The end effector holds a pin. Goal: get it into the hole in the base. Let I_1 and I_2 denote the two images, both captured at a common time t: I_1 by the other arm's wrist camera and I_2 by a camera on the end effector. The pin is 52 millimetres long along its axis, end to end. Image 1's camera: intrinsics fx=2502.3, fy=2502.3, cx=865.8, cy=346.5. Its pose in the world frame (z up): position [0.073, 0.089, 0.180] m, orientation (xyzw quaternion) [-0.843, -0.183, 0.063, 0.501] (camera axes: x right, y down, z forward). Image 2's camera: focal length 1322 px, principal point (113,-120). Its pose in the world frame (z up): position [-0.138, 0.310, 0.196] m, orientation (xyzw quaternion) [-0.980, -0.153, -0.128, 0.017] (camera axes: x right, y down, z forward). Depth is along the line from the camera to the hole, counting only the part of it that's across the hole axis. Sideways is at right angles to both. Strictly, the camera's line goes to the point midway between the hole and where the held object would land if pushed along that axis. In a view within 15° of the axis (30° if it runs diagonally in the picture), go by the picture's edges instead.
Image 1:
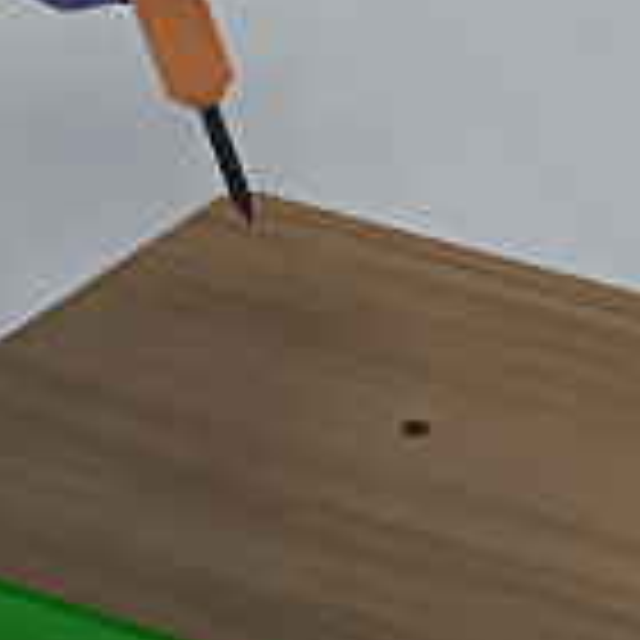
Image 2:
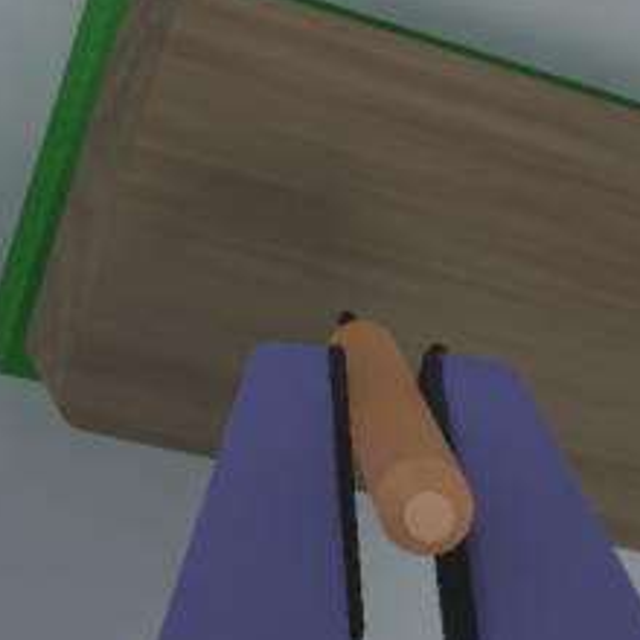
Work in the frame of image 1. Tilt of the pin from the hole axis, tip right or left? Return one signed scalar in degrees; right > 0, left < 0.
17

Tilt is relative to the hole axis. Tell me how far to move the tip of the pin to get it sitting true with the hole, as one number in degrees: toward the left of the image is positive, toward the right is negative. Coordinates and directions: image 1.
17°

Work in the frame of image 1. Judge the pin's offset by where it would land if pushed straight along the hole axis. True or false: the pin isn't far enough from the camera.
False

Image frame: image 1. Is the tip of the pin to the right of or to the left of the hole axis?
Left

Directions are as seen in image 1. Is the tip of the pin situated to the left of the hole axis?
Yes

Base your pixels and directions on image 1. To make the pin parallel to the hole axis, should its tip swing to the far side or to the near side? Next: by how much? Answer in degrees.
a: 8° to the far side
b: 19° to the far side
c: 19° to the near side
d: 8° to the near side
a
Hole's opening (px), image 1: (415,427)
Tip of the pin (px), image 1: (251,224)
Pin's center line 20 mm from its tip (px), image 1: (184,43)
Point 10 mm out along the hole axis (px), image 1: (414,342)
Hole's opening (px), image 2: (437,356)
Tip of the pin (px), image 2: (344,313)
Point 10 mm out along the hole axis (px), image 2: (479,386)
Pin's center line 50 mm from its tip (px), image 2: (423,503)
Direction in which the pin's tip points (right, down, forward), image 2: [0.06, 0.05, 1.00]
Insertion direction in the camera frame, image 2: [-0.26, -0.01, 0.97]
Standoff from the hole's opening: 15.0 mm
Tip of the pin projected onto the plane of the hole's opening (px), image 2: (292,273)
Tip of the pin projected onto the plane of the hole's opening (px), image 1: (257,350)

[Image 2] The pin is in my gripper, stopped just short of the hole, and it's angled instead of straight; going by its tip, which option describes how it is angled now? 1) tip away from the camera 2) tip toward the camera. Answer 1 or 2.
1

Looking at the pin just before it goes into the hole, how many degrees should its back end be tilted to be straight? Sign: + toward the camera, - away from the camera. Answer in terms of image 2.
-16°
